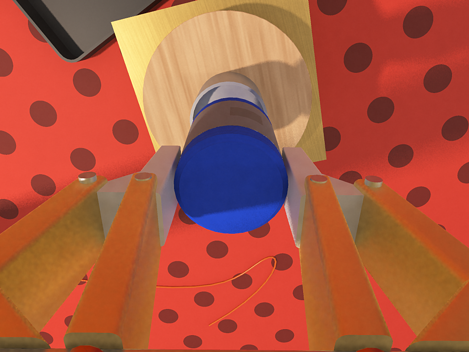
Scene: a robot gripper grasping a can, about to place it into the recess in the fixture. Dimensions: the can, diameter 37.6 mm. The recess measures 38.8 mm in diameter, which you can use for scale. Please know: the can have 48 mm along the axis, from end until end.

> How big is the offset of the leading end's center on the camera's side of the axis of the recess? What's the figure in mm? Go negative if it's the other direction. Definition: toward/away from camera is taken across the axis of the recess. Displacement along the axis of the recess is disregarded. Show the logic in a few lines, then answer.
Leading end at (231, 137), recess at (228, 121)
Gap along the axis ≈ 31.1 mm
Pushed straight in, it lands at (231, 119)
Its miss has a component of 2.3 px toward the camera
Scale that way ≈ 1.83 px/mm
Offset = 2.3 / 1.83 = 1.3 mm
Answer: 1.3
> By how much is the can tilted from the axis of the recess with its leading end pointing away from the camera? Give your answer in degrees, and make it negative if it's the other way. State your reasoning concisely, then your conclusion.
If it were straight, the can would be seen about 18° from end-on
It's seen about 21° from end-on
Its tail end leans 21 - 18 = 3° away from the camera, so its leading end points toward the camera
Answer: -3
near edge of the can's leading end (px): (232, 100)
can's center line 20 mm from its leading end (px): (231, 155)
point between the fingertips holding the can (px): (231, 168)
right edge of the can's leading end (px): (268, 138)
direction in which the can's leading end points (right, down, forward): [0.00, -0.46, 0.89]
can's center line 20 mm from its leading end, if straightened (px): (231, 153)
